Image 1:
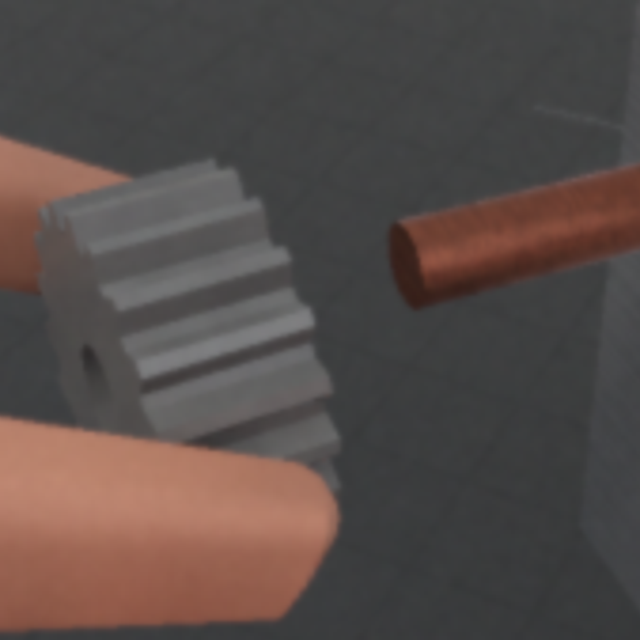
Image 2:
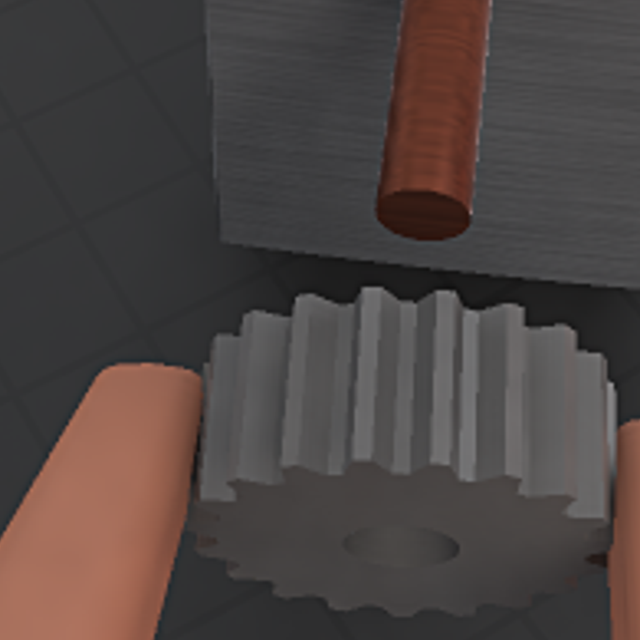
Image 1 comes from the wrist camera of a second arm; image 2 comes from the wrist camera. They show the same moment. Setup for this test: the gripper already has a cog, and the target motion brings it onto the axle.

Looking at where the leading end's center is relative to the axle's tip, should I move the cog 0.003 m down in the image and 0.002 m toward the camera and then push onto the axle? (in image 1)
No. That move goes the wrong way. Swing the cog's rear end 2° up in the image and 2° away from the camera, pivoting on its leading end. Move the cog 0.003 m up in the image and 0.002 m toward the camera. Then guide it straight on.
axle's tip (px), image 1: (405, 266)
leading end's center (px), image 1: (258, 345)
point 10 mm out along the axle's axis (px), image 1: (262, 302)
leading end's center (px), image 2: (408, 387)
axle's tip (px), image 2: (422, 215)
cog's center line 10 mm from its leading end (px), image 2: (401, 537)
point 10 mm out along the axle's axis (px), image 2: (407, 354)
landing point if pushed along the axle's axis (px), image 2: (424, 243)
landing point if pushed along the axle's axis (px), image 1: (406, 307)
